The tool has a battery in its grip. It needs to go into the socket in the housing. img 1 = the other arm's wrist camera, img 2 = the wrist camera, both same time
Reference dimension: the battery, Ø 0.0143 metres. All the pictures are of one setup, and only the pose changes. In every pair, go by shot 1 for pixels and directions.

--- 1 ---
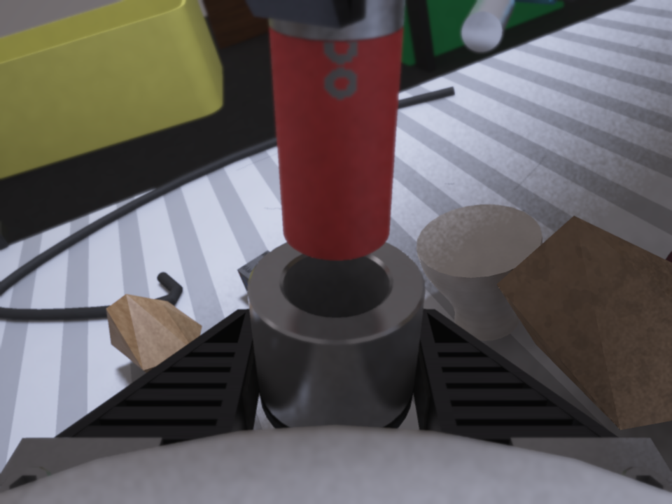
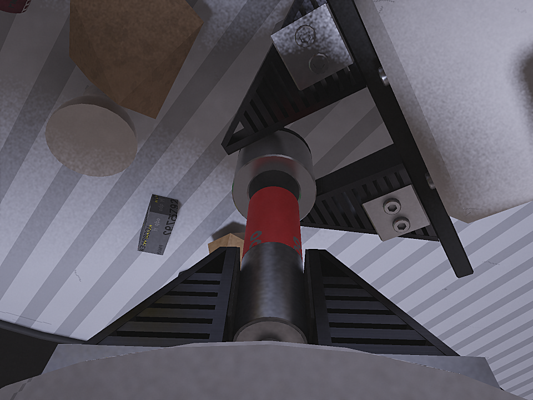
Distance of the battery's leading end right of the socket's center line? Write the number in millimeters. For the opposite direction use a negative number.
0.0
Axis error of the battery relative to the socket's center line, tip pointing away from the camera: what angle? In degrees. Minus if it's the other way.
0
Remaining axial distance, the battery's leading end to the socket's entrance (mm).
8.3 mm

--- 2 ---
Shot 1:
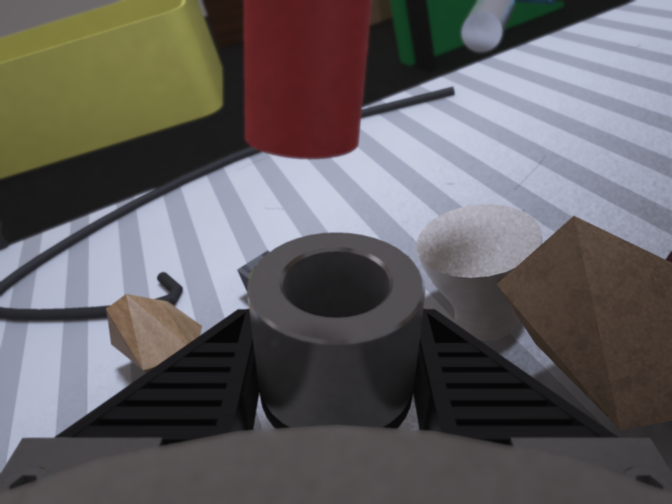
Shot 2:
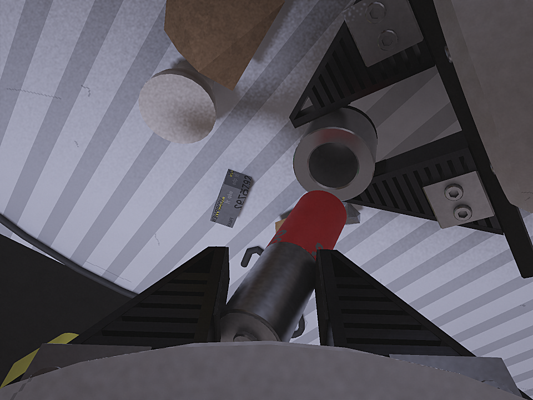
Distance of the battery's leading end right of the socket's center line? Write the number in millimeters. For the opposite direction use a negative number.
-4.2
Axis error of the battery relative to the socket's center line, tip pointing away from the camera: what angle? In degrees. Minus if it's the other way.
-7
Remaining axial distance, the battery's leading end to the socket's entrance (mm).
19.8 mm

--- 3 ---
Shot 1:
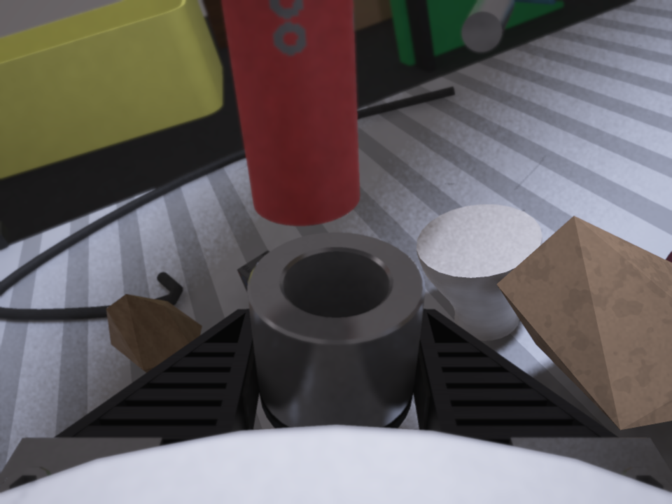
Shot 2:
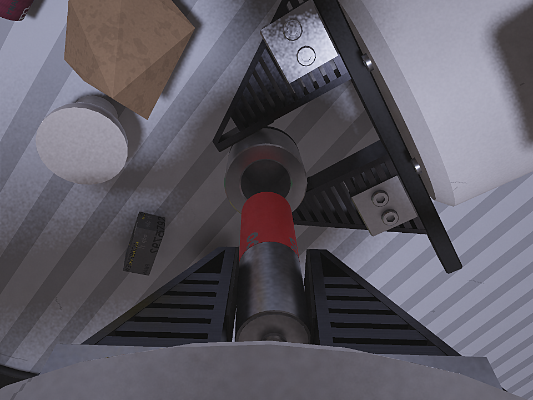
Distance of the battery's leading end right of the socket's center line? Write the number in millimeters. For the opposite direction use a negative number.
-3.9
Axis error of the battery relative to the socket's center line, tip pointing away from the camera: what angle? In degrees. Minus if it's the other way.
-2
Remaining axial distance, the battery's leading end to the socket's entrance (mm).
11.6 mm

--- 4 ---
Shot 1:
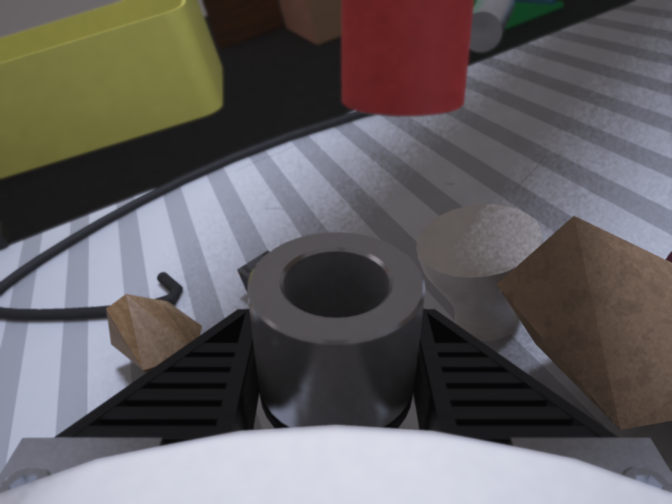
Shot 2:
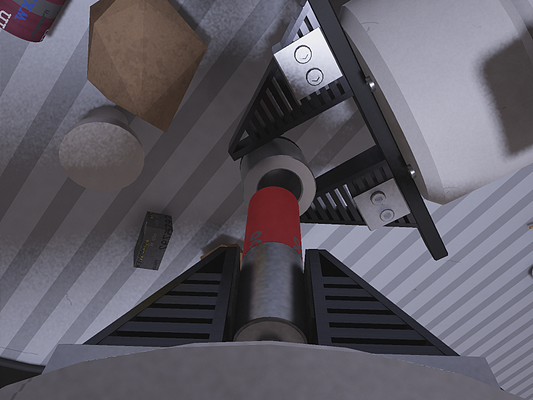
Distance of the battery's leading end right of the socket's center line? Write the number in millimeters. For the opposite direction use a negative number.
7.7
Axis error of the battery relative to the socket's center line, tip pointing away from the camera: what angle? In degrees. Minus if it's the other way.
-8
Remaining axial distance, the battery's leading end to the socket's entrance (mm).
25.4 mm

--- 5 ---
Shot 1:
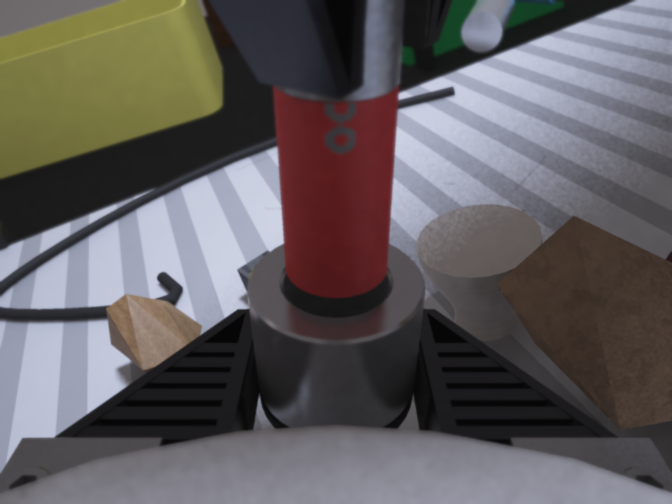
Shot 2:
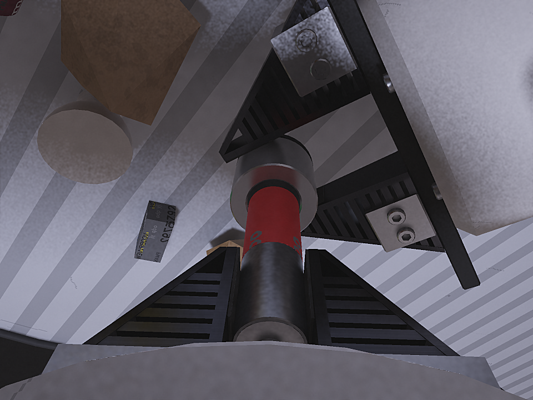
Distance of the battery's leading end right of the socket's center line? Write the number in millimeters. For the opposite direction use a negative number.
0.0
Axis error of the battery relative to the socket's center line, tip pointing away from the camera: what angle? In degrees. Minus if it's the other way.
0
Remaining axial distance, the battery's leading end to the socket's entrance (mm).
2.2 mm
